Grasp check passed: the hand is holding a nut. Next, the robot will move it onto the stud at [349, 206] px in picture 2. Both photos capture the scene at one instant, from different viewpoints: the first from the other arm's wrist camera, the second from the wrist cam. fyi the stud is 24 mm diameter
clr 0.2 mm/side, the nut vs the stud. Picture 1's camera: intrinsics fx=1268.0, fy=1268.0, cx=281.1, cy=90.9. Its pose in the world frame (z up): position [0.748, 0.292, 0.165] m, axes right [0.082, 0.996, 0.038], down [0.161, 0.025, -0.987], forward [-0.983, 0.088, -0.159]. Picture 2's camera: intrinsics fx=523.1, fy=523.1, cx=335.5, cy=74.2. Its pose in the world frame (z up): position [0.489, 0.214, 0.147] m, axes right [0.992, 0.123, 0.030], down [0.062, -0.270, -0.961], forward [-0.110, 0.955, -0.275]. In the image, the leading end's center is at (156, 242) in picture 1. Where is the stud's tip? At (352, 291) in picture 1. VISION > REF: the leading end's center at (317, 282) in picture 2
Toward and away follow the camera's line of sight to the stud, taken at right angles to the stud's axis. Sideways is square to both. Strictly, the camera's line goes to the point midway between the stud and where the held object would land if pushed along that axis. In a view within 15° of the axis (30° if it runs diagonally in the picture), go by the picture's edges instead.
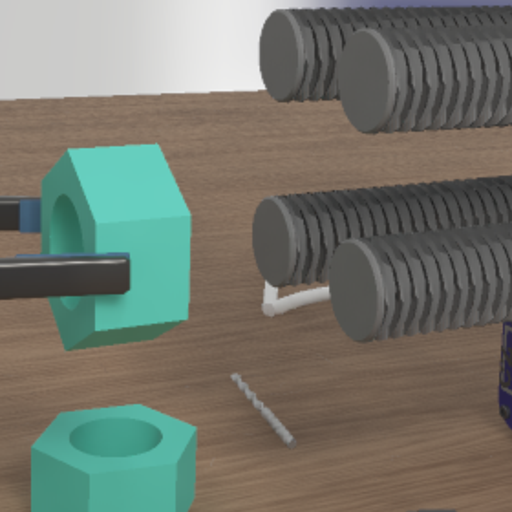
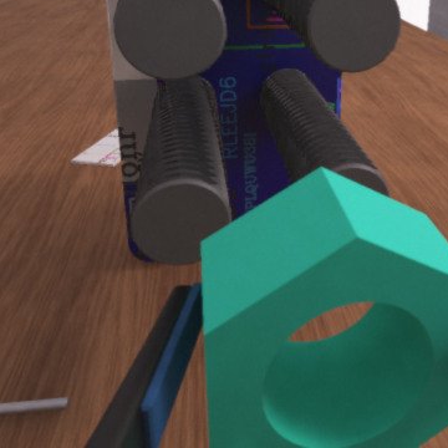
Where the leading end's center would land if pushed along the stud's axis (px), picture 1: (316, 227)
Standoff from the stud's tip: 39.9 mm
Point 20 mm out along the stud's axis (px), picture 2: (374, 251)
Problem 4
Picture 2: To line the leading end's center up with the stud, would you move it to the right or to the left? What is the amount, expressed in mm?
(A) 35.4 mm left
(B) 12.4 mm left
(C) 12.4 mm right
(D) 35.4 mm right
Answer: C
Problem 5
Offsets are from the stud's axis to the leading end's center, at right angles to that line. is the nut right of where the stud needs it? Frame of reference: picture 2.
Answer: no
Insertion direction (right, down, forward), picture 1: [0.89, -0.04, 0.45]
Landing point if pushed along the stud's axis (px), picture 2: (280, 177)
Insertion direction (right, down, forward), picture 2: [-0.26, -0.27, 0.93]
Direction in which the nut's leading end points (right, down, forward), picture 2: [-0.26, -0.27, 0.93]
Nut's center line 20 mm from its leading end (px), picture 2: (350, 375)
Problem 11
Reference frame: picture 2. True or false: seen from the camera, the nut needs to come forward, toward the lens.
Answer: False
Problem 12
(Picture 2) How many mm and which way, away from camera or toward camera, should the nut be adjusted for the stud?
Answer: 16.1 mm away from the camera.
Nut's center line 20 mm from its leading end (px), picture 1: (68, 251)
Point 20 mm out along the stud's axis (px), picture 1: (271, 301)
